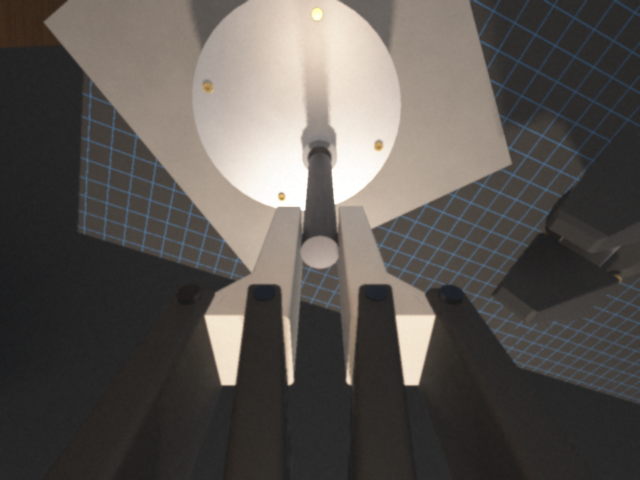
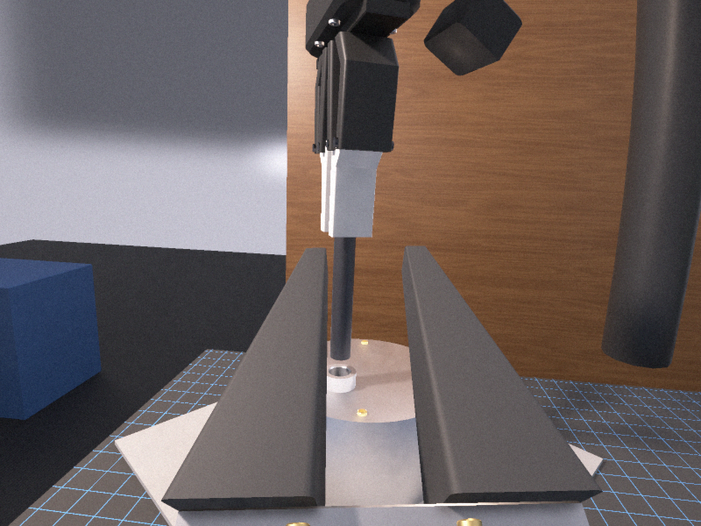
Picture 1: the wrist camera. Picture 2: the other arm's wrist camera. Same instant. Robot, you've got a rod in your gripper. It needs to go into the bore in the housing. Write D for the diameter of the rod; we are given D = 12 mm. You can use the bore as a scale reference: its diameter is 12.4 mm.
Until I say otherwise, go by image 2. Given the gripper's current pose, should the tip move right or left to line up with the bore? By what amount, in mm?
0 mm

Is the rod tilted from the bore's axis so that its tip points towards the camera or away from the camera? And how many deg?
0°
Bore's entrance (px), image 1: (319, 158)
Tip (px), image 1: (320, 164)
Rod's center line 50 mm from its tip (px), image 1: (320, 206)
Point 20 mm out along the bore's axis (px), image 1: (319, 170)
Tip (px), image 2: (340, 356)
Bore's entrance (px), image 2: (339, 371)
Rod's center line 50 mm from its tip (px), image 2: (343, 272)
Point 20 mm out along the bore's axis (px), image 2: (340, 339)
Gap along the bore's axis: 10 mm
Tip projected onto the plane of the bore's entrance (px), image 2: (339, 371)
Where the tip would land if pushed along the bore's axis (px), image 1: (320, 158)
